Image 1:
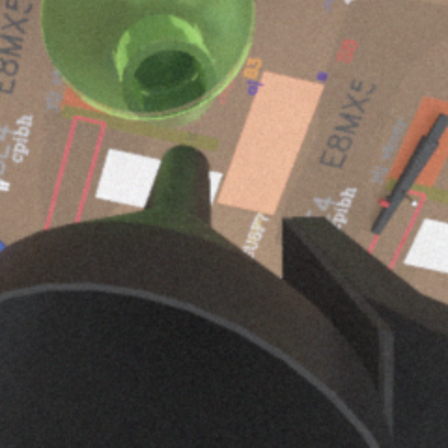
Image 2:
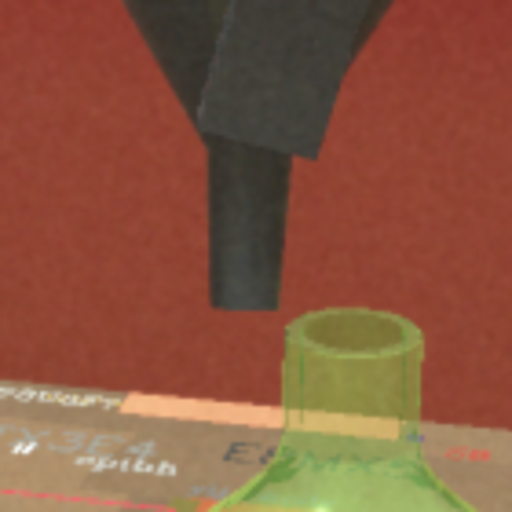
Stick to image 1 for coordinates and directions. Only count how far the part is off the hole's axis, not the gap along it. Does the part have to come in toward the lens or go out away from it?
in

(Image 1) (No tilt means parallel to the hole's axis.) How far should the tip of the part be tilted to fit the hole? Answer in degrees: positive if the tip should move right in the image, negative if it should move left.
-13°

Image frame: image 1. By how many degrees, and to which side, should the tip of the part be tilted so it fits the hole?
13° to the left

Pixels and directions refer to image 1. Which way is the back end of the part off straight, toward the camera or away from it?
Toward the camera, by 6°.

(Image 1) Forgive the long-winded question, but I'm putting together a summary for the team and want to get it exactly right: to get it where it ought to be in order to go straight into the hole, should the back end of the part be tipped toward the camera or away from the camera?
Away

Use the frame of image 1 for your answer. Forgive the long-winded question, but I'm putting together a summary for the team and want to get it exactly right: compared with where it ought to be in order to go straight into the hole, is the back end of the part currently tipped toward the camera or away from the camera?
Toward
